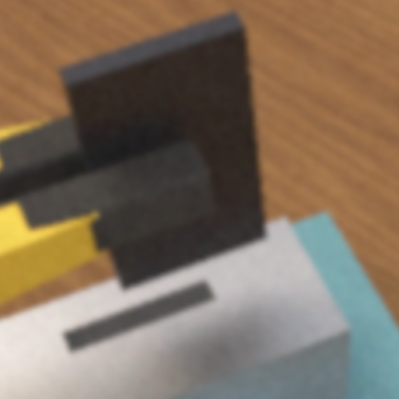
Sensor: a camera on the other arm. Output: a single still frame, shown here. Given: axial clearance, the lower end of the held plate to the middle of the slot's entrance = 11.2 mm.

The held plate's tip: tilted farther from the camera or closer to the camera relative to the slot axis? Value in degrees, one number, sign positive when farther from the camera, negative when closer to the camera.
-2.7
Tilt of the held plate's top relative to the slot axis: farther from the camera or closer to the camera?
farther
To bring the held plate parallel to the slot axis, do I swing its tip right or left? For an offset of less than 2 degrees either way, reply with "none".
none
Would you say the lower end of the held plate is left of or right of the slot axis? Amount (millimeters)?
right, 11.4 mm
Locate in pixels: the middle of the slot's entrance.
(139, 315)
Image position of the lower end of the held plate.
(192, 258)
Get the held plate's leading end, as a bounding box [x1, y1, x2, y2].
[115, 224, 267, 293]
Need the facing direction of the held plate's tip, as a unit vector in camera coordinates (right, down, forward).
[0.05, 0.53, 0.84]
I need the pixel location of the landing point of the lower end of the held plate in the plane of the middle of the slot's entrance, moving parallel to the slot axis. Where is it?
(198, 296)
